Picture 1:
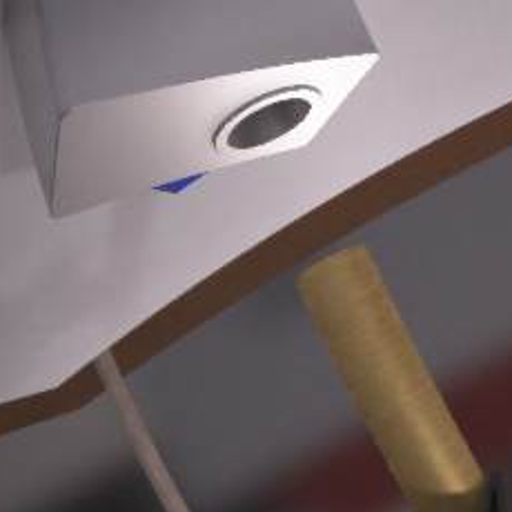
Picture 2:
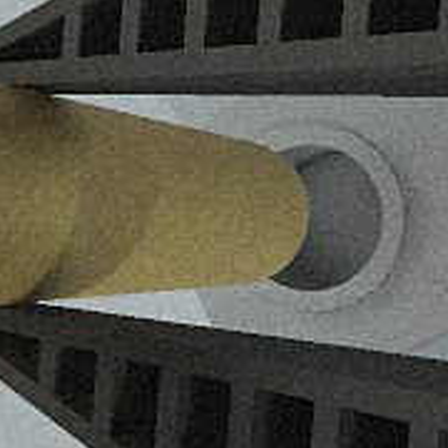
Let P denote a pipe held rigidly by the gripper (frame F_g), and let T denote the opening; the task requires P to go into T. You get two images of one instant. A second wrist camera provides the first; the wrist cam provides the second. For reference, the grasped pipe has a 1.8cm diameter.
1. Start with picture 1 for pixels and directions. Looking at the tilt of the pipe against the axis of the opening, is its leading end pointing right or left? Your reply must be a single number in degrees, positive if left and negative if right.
0
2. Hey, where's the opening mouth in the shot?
[269, 124]
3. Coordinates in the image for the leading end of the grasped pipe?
[330, 263]
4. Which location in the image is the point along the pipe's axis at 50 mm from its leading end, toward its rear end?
[431, 461]
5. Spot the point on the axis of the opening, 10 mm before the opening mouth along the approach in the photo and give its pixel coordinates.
[284, 160]
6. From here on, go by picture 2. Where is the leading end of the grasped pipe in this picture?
[237, 212]
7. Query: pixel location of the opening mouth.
[308, 217]
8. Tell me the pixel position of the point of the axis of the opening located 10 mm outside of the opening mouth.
[291, 216]
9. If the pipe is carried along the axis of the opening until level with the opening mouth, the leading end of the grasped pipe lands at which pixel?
[311, 218]
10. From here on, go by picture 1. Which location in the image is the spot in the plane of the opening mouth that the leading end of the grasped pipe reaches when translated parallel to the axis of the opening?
[268, 124]
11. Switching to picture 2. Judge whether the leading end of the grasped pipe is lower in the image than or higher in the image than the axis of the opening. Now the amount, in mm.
0 mm
